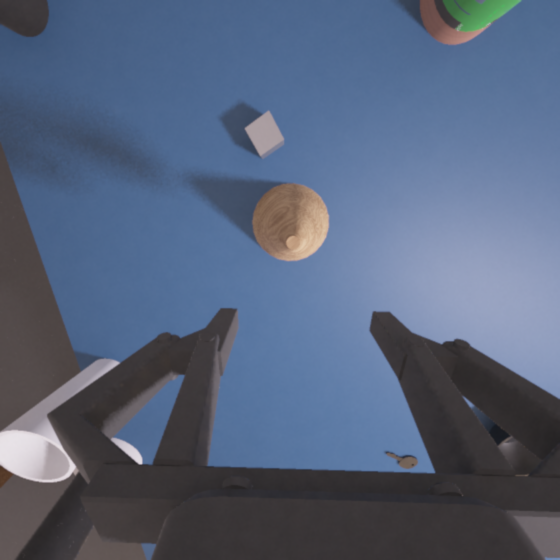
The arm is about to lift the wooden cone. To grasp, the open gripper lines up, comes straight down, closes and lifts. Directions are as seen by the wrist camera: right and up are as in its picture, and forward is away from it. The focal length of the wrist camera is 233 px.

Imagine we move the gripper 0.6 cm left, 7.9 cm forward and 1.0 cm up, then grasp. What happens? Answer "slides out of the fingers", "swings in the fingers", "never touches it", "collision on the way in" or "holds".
never touches it

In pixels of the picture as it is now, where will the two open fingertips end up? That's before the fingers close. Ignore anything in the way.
(247, 289) and (324, 290)

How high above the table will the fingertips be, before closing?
5.0 cm

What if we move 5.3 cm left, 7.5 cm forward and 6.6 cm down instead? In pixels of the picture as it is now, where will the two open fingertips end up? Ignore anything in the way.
(188, 387) and (265, 389)

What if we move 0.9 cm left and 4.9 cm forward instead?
(237, 306) and (328, 308)

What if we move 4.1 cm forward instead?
(249, 307) and (345, 309)

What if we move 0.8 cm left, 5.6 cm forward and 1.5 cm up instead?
(240, 283) and (327, 285)

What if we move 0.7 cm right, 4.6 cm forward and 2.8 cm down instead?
(261, 348) and (354, 350)

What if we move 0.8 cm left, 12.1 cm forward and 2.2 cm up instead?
(252, 275) and (314, 276)

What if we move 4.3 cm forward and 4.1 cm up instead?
(250, 243) and (344, 245)

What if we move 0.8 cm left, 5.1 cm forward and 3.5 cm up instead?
(239, 254) and (329, 256)
